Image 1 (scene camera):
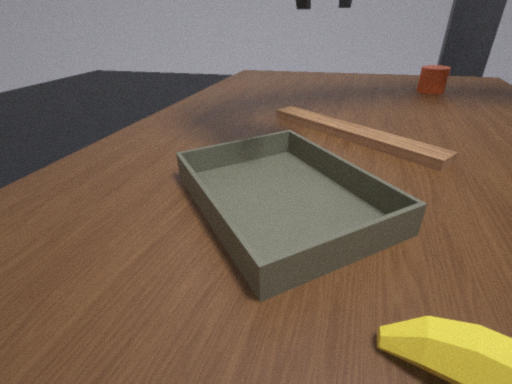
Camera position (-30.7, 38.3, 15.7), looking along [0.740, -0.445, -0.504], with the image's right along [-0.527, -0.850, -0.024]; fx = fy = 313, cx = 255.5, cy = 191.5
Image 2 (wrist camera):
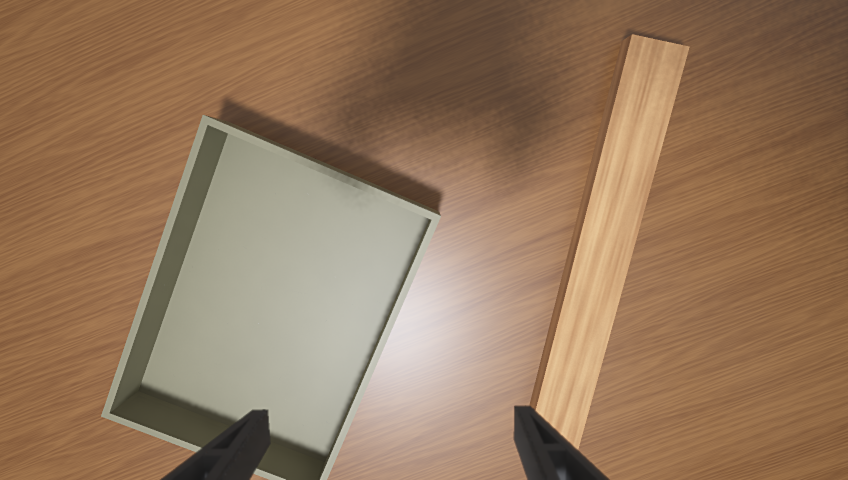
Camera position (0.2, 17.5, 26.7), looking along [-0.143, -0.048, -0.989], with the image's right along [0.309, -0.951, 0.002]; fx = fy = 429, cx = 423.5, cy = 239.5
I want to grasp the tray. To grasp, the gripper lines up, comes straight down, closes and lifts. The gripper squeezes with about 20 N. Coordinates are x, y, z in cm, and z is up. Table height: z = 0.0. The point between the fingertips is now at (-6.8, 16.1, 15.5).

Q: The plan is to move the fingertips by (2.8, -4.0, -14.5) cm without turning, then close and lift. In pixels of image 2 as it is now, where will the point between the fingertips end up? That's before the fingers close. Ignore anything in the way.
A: (485, 266)

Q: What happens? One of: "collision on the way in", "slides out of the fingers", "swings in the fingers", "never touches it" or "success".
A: collision on the way in

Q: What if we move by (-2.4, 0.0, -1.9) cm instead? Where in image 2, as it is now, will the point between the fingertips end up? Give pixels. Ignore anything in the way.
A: (374, 454)

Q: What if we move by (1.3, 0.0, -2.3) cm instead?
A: (408, 348)

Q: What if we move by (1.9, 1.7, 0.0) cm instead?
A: (351, 347)

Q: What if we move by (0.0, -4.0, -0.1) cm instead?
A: (525, 463)

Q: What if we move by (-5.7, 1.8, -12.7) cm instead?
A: (349, 377)

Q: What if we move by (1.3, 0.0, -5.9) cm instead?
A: (411, 315)

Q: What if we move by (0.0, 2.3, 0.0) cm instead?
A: (312, 401)
